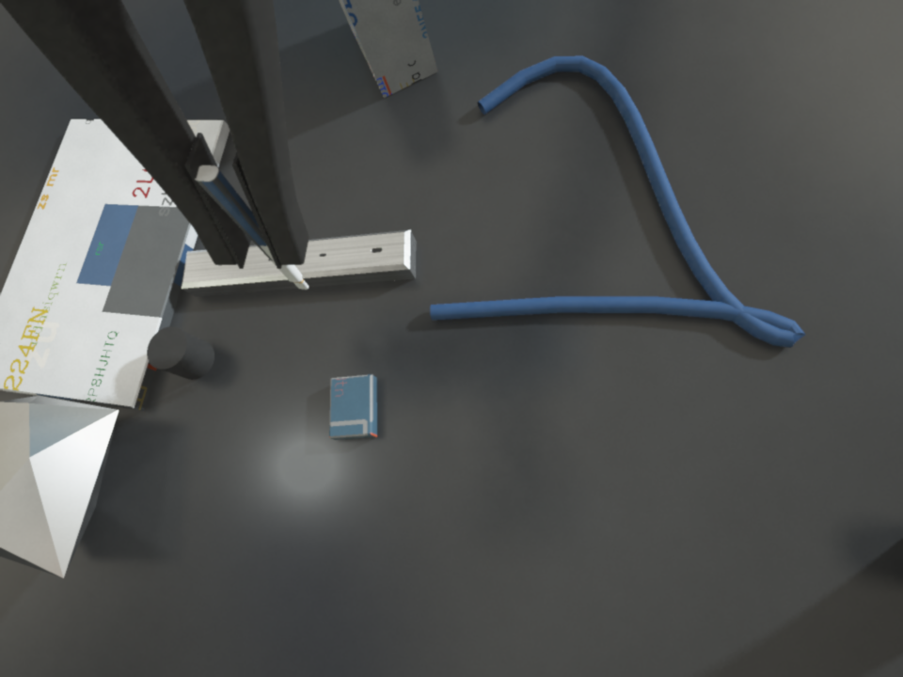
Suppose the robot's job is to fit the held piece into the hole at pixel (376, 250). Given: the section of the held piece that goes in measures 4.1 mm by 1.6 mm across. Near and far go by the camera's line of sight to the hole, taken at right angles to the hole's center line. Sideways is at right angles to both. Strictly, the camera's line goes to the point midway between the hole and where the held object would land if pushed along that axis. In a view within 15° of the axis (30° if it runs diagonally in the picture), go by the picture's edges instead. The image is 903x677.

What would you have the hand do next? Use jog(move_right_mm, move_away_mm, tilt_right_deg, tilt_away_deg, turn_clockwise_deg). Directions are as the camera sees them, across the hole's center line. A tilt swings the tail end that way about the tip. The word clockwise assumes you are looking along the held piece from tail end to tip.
jog(29.7, 5.4, -5, -5, -12)
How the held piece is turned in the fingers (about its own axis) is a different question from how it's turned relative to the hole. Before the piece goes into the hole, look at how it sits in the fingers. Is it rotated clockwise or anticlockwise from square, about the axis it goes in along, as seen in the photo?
It's rotated clockwise from square.
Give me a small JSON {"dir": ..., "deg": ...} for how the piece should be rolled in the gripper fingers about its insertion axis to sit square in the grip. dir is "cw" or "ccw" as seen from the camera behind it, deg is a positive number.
{"dir": "ccw", "deg": 13}
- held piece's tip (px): [303, 287]
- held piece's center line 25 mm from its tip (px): [269, 247]
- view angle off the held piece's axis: 39°
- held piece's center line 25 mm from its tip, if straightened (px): [268, 256]
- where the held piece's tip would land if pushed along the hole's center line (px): [327, 308]
